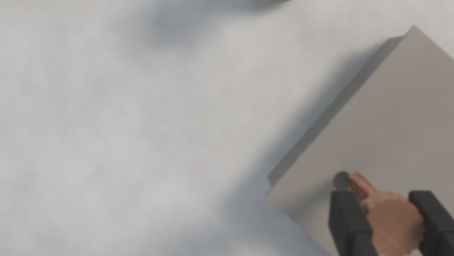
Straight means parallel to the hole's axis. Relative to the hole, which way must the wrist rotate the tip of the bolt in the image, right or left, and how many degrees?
Left, 4 degrees

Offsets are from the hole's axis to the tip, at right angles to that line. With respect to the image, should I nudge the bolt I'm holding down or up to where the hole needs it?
down

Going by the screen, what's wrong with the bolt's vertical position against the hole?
It's high

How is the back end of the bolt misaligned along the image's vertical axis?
Tilted down

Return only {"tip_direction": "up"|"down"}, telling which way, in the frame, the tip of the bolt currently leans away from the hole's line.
{"tip_direction": "up"}

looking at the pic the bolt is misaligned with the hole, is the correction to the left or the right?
to the left

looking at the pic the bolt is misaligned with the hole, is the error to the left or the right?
to the right
